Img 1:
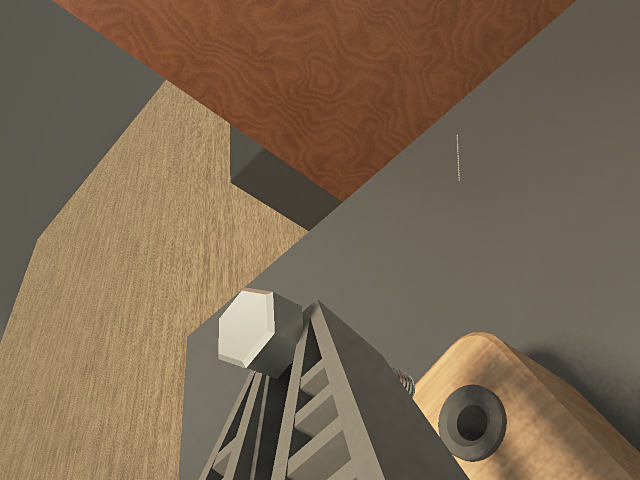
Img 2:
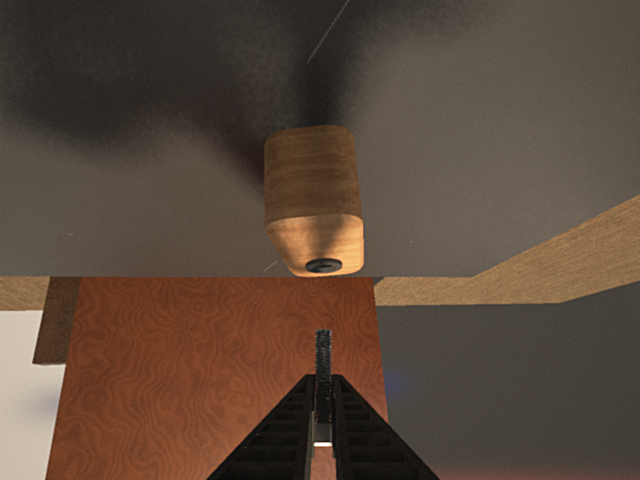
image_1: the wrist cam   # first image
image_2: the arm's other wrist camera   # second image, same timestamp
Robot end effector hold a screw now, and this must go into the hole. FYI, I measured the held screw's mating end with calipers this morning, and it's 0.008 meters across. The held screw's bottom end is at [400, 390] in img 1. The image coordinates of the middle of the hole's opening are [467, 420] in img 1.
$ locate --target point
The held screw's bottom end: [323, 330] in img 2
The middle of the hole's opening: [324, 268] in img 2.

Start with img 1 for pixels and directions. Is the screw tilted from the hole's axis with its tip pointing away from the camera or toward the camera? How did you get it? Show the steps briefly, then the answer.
If it were straight, the screw would be seen about 43° from end-on
It's seen about 34° from end-on
Its rear end leans 43 - 34 = 9° toward the camera, so its tip points away from the camera
So: Away
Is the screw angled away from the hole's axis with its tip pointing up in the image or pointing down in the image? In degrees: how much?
Up, 1°
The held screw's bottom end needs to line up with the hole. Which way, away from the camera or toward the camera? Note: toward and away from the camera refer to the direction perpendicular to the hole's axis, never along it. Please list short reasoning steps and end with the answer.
Img 1: tip at [400, 390], hole at [467, 420]
Img 2: tip at [323, 330], hole at [324, 268]
Let g be the gap along the axis, d the offset away from img 1's camera, and s the offset downward in img 1
s ≈ 0.2 mm
In img 1 it looks 15.0 mm out along the axis: 0.59 g + 0.81 d = 15.0
In img 2 it looks 29.1 mm out along the axis: 0.96 g + 0.25 d - 0.15 s = 29.1
Solving: g = 31.5 mm, d = -4.4 mm
So: Away
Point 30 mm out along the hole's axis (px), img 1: [391, 384]
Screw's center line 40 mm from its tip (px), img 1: [273, 337]
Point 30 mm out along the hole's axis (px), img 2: [327, 328]
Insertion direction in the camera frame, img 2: [-0.05, -0.93, 0.36]
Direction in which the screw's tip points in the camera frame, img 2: [0.01, -0.87, 0.49]
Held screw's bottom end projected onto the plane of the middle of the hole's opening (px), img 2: [319, 266]
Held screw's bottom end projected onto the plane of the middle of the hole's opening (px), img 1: [481, 428]
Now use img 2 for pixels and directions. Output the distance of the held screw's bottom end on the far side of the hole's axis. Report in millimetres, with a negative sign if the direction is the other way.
-4.0
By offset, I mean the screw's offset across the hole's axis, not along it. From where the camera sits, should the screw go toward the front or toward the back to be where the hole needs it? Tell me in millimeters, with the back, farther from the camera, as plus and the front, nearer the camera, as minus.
+4.0 mm
